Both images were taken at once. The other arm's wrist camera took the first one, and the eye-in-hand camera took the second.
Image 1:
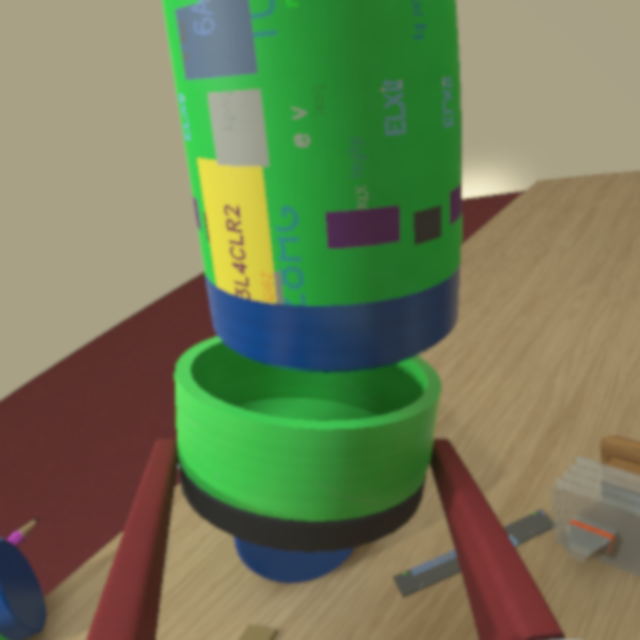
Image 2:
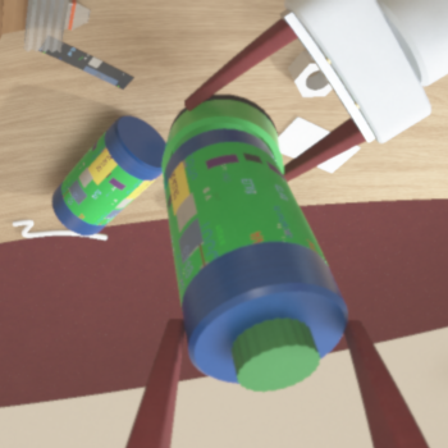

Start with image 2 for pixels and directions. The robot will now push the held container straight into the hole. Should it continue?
Not yet. Tilt the held container's tail end 11.1° left, pivoting on its leading end. Shift the held container 1 mm right and 6 mm away from the camera. Then push it straight in.

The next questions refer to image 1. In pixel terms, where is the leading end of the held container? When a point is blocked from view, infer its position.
(335, 314)

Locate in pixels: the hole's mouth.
(309, 367)

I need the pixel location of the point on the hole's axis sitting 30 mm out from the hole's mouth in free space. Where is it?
(315, 259)

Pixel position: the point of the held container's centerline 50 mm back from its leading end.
(322, 120)

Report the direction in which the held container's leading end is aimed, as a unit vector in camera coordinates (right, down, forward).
[0.12, 0.81, 0.57]

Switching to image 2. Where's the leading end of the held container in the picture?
(219, 176)

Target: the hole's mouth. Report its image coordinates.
(222, 171)

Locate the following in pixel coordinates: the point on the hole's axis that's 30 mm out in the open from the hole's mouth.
(221, 200)

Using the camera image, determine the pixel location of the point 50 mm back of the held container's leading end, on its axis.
(238, 234)

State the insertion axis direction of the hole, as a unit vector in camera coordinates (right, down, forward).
[0.04, -0.76, 0.64]

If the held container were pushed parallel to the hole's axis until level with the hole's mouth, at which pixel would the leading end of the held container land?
(220, 162)

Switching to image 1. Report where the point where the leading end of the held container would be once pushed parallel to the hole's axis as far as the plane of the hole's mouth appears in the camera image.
(331, 372)

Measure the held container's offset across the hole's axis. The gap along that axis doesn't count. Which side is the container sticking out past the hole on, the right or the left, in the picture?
right
